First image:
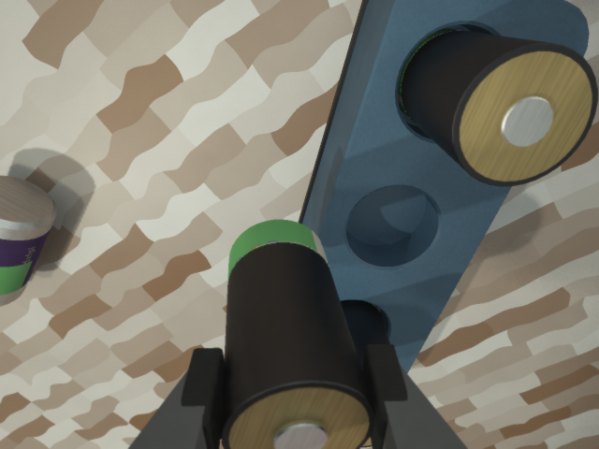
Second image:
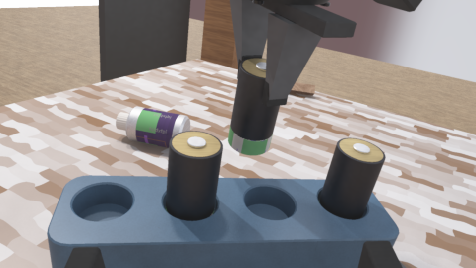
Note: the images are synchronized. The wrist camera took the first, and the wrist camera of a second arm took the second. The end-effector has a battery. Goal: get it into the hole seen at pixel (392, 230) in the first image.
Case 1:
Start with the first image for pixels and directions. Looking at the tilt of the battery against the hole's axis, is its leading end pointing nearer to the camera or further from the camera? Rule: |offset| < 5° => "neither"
neither
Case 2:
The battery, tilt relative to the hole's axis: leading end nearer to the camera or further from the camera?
nearer
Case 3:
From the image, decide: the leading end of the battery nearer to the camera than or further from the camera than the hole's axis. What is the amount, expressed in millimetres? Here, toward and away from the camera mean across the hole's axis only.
nearer, 8.4 mm
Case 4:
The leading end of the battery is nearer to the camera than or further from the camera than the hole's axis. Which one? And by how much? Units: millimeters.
nearer, 8.4 mm
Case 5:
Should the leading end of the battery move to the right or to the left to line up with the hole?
right
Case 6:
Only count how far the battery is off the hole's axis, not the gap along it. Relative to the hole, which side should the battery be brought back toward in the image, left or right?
Right
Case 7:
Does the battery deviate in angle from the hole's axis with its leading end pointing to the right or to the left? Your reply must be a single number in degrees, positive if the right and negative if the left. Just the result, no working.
-5
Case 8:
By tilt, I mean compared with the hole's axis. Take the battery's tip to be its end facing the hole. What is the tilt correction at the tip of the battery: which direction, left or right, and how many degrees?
Right, 5°
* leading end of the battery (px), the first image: x=277, y=259
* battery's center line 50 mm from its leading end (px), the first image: x=300, y=434
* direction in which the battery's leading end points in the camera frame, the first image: [-0.13, -0.52, 0.85]
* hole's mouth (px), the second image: x=270, y=201
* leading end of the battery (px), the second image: x=248, y=142
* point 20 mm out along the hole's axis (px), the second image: x=277, y=171
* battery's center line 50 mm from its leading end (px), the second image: x=264, y=67
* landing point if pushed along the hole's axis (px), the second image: x=244, y=165
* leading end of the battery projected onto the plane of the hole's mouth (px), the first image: x=278, y=229
